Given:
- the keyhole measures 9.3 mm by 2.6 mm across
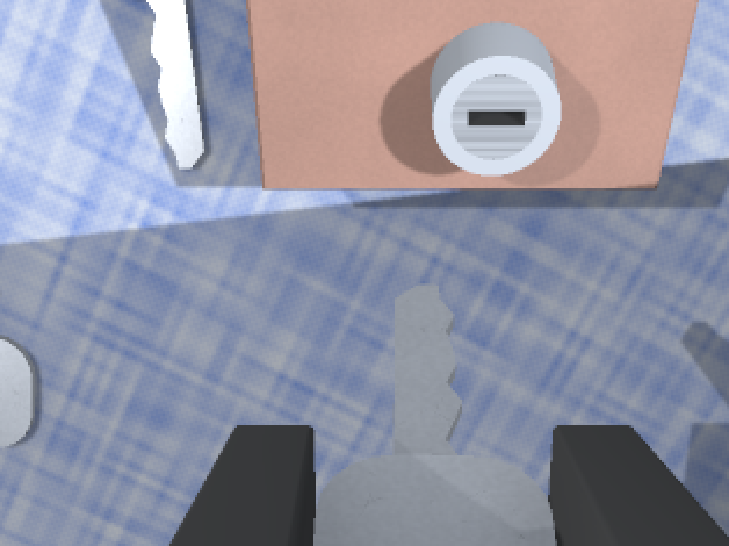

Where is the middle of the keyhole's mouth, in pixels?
(496, 118)
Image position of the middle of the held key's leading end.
(427, 290)
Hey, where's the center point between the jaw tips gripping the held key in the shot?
(431, 508)
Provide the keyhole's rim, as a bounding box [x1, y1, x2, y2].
[467, 110, 526, 126]
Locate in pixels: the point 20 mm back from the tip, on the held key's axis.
(430, 394)
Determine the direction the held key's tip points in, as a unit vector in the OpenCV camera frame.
[0.02, -0.76, 0.64]
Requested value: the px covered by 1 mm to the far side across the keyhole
5.8
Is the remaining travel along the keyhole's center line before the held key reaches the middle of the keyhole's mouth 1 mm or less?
No
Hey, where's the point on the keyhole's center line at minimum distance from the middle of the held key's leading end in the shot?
(522, 306)
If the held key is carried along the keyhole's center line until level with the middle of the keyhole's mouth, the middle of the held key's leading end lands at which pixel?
(418, 103)
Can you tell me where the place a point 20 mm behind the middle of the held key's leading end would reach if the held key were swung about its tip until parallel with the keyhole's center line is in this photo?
(433, 394)
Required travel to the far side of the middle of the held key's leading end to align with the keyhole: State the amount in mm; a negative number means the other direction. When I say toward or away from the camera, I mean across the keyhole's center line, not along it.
4.4
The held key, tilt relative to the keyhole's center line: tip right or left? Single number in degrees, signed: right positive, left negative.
1.0
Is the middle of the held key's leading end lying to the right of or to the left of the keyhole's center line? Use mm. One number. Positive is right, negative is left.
-12.2
